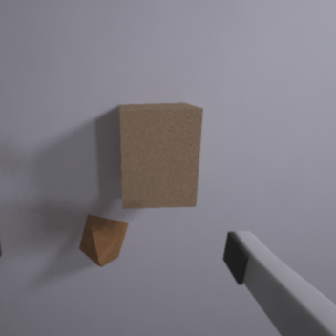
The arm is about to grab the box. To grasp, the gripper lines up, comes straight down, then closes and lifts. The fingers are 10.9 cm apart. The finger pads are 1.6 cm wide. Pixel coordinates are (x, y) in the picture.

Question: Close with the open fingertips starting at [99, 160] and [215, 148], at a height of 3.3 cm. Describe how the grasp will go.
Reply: It's held firmly, and lifts cleanly.
